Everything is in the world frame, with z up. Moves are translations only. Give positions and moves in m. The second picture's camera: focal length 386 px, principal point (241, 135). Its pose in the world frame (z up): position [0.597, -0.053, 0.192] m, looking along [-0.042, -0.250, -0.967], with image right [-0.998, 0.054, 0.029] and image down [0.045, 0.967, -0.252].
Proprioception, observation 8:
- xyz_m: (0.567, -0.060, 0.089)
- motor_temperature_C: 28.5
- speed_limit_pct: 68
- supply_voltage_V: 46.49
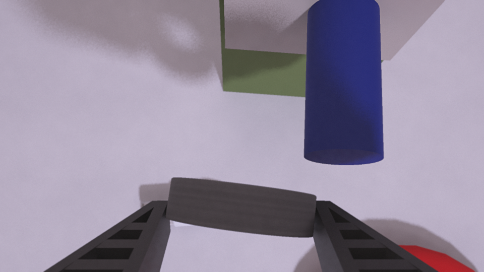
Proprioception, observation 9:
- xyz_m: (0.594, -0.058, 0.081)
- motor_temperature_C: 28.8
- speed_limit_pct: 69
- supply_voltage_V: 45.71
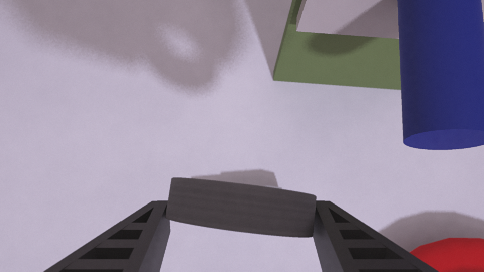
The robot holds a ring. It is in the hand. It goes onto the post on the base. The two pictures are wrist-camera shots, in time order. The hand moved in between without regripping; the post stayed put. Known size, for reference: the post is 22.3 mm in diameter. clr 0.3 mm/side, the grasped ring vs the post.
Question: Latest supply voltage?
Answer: 45.71 V
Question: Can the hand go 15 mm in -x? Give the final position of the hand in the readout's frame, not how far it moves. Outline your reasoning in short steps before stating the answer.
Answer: Now at (0.594, -0.058, 0.081)
Move by (-0.015, 0.000, 0.000)
x: 0.594 - 0.015 = 0.579
y: -0.058 + 0.000 = -0.058
z: 0.081 + 0.000 = 0.081
=> (0.579, -0.058, 0.081)
